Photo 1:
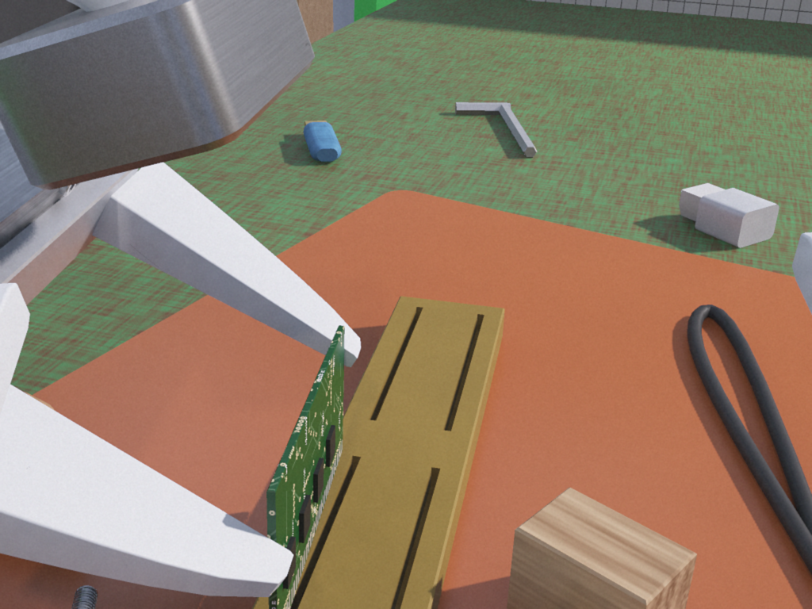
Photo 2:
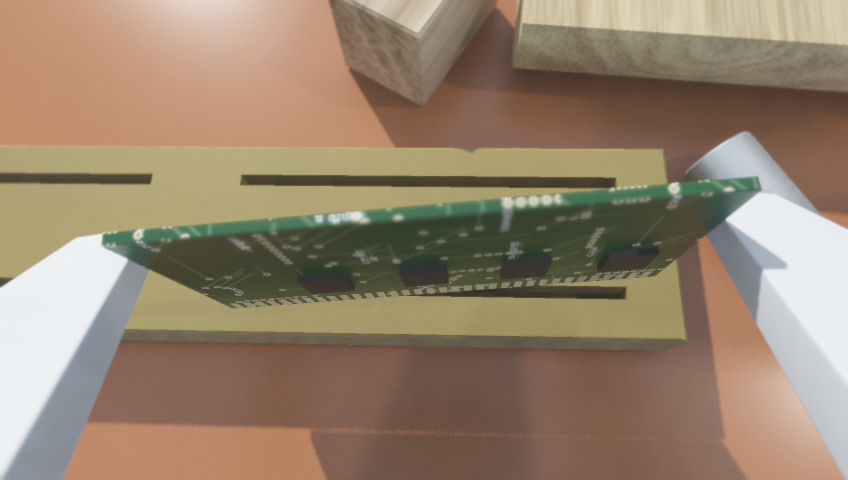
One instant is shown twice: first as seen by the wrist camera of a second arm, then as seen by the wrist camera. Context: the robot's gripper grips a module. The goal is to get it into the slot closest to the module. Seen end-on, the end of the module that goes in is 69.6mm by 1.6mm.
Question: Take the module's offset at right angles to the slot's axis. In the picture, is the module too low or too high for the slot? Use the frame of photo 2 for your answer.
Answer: It's too low in the picture.
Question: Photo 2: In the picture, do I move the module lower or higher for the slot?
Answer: Move it higher in the picture.
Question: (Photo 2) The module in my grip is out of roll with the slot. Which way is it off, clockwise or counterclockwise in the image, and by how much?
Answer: Counterclockwise, by 5°.
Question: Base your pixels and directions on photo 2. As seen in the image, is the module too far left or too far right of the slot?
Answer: Too far right
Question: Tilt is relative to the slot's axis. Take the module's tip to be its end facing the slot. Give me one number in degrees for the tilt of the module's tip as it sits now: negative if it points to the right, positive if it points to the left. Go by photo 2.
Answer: -3°
